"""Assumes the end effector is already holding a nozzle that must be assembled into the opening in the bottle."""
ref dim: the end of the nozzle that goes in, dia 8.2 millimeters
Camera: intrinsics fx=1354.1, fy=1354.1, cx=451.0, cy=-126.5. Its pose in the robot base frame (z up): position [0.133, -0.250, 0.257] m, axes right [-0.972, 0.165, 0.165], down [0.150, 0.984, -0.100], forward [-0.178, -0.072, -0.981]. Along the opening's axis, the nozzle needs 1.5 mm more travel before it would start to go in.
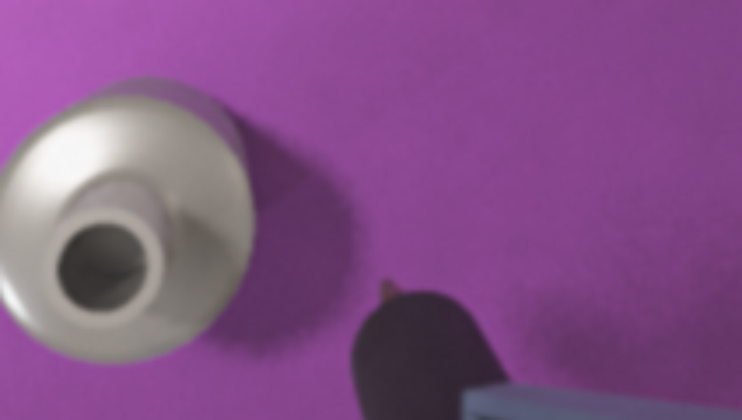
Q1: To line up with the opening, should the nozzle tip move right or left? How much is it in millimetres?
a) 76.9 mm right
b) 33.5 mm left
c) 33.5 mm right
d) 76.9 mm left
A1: b

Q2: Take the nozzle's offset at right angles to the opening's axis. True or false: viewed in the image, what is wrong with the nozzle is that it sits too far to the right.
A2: True

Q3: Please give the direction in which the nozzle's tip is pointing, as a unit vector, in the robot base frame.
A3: [-0.01, -0.10, -0.99]

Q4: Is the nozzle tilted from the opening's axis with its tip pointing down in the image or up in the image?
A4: Up

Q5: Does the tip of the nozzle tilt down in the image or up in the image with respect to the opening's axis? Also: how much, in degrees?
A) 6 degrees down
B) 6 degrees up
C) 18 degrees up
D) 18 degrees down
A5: B

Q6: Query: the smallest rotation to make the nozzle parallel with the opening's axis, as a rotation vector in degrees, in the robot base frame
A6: [6, 0, 0]

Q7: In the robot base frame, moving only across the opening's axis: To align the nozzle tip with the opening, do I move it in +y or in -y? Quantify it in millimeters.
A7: -y, 8.3 mm

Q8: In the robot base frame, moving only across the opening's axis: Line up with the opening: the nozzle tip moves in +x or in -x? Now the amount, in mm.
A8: +x, 32.5 mm

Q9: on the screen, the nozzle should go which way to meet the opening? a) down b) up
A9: b

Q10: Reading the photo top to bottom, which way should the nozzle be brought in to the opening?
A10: Toward the top

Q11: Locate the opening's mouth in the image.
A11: (102, 267)

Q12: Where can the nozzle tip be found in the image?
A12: (387, 284)

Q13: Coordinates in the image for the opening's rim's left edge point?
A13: (56, 269)

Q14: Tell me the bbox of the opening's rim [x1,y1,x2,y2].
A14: [56, 221, 148, 313]

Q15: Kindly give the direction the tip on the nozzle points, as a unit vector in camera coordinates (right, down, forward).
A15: [-0.17, 0.00, 0.99]

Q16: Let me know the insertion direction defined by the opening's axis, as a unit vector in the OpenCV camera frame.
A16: [-0.16, 0.10, 0.98]

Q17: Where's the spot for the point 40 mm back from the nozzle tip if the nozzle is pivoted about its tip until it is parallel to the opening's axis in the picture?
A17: (438, 371)

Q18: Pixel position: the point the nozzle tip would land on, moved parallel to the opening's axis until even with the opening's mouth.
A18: (385, 282)
